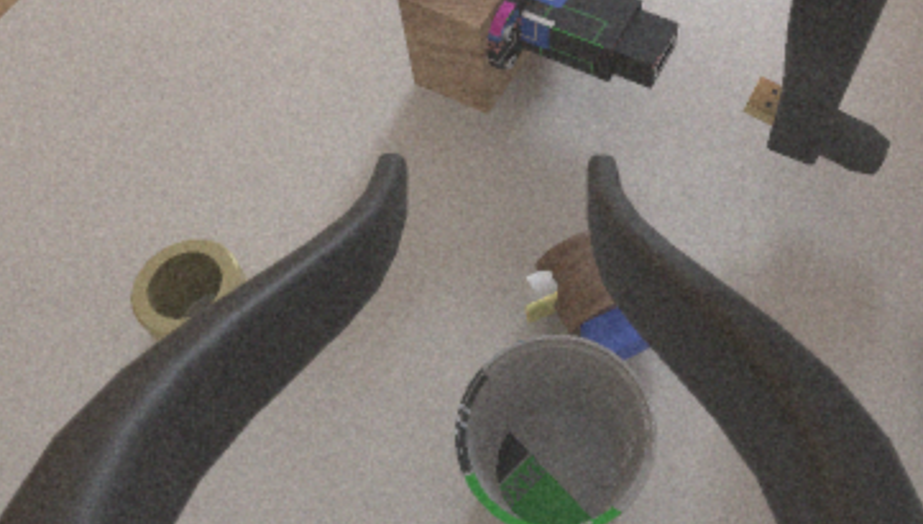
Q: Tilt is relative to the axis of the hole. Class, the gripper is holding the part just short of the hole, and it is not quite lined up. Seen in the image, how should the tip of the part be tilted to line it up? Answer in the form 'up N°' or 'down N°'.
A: down 6°
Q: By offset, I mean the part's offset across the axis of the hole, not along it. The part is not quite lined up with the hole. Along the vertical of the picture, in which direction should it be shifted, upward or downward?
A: Upward
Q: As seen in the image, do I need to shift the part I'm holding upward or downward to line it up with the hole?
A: upward
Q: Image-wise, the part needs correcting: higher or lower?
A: Higher
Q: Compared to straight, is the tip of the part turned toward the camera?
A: Yes
